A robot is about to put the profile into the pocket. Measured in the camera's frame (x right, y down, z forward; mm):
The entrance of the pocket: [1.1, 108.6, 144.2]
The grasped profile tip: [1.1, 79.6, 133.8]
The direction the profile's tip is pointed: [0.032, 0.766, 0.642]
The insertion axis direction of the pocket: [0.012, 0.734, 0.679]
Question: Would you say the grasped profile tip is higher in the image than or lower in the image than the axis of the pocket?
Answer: higher
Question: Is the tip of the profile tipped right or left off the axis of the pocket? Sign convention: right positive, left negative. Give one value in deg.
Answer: 1
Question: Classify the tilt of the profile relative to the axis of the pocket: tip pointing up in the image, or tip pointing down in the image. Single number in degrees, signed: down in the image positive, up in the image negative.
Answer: 3
